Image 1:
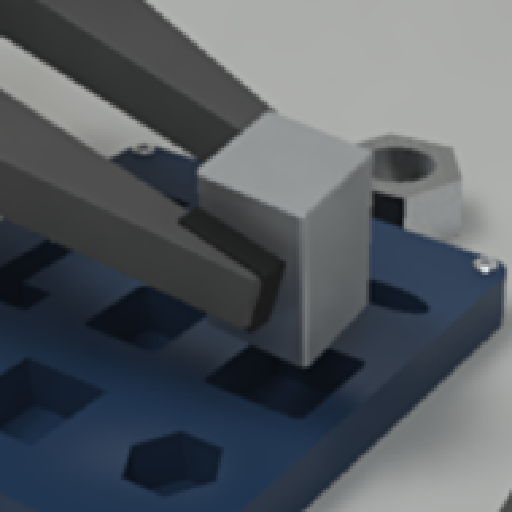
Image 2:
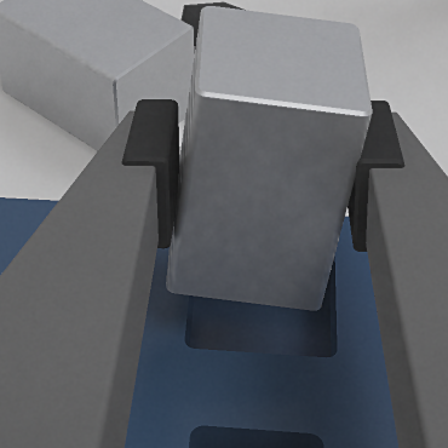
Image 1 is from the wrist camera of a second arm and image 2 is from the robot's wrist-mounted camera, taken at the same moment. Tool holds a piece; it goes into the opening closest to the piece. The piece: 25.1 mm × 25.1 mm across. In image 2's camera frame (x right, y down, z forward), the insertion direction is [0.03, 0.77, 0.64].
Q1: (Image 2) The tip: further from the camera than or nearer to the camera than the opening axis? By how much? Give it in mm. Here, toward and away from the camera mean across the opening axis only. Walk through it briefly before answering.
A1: Image 2: tip at [243, 250], opening at [262, 293]
Image 1: tip at [288, 313], opening at [286, 371]
Let g be the gap along the axis, d the offset away from image 2's camera, and s the offset to the right in image 2
s ≈ -3.5 mm
In image 2 it looks 6.9 mm out along the axis: 0.64 g + 0.77 d + 0.01 s = 6.9
In image 1 it looks 12.3 mm out along the axis: 0.82 g - 0.34 d - 0.46 s = 12.3
Solving: g = 12.5 mm, d = -1.4 mm
Answer: 1.4 mm nearer
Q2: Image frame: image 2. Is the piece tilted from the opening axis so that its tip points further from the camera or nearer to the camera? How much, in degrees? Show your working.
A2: If it were straight, the piece would be seen about 42° from end-on
It's seen about 48° from end-on
Its rear end leans 48 - 42 = 6° further from the camera, so its tip points nearer to the camera
Answer: 6° nearer
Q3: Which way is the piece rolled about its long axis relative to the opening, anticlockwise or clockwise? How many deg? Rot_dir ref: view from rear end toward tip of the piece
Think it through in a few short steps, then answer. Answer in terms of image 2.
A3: Across its tip, its midline runs from [172, 241] to [314, 259]
Matched to the opening, that would run from [172, 240] to [314, 260]
So it's rolled about 2° anticlockwise
Answer: 2° anticlockwise
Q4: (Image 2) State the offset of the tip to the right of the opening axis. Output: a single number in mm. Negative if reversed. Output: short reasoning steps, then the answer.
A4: Tip at [243, 250], opening at [262, 293]
Gap along the axis ≈ 12.4 mm
Pushed straight in, it lands at [242, 298]
Its miss has a component of 20.0 px to the left
Scale that way ≈ 5.7 px/mm
Offset = 20.0 / 5.7 = 3.5 mm
Answer: -3.5
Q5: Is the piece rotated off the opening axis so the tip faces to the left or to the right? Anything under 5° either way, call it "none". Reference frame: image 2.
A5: Left
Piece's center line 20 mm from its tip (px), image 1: [287, 239]
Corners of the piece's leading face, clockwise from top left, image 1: [208, 324], [273, 262], [367, 303], [305, 368]
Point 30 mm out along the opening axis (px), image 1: [281, 250]
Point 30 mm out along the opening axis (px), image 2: [268, 170]
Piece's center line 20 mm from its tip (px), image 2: [262, 157]
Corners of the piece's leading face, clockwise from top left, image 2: [176, 195], [311, 212], [318, 311], [168, 292]
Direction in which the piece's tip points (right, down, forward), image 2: [-0.10, 0.82, 0.56]
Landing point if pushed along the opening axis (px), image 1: [290, 362]
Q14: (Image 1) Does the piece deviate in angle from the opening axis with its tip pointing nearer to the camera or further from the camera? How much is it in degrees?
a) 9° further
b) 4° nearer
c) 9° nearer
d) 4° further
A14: a
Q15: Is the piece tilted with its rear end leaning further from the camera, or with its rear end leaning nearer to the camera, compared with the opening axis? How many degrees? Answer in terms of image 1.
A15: 9° nearer
